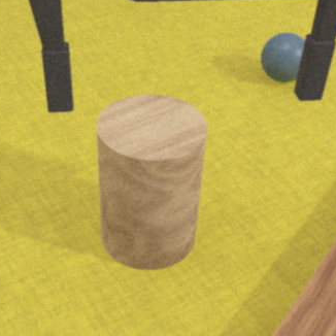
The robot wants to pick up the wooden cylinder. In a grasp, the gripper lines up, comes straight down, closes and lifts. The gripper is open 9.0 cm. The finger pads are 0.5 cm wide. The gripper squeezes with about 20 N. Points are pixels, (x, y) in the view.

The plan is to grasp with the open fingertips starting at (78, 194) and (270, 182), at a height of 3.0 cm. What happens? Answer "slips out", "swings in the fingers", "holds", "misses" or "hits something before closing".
holds
